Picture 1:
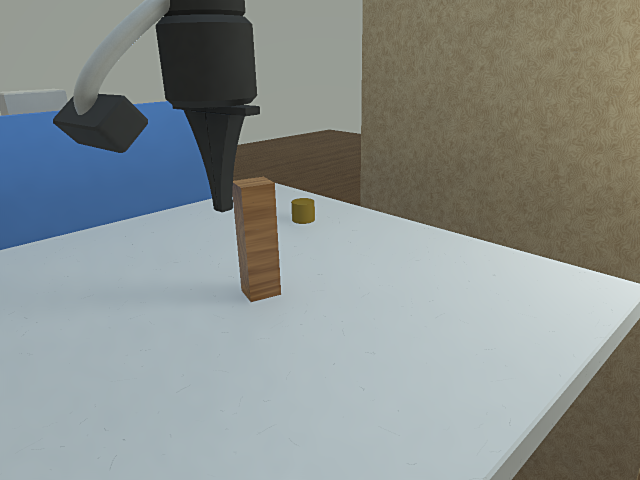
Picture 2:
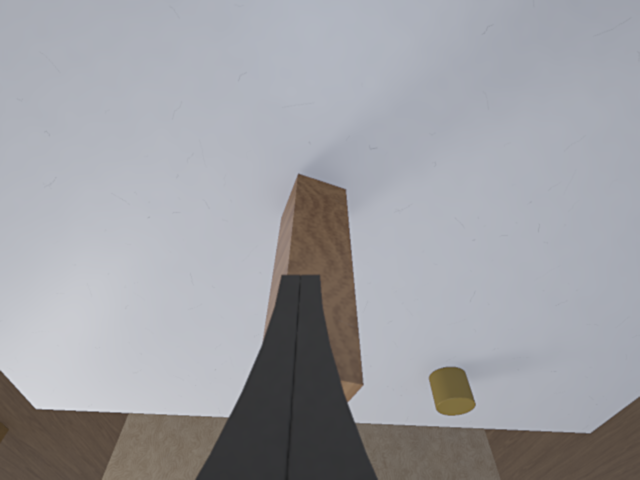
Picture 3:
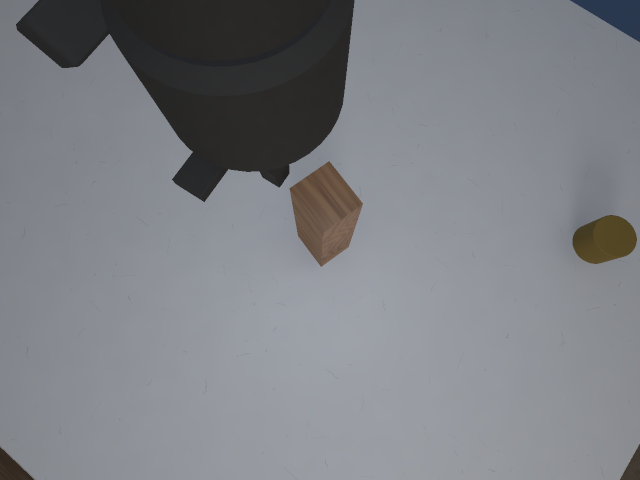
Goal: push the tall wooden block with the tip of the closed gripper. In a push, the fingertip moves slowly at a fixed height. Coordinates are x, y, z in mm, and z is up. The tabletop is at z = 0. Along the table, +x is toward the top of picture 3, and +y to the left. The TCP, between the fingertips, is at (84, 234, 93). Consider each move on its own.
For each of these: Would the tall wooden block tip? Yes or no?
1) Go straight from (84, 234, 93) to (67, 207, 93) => Yes
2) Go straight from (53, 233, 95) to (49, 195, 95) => Yes
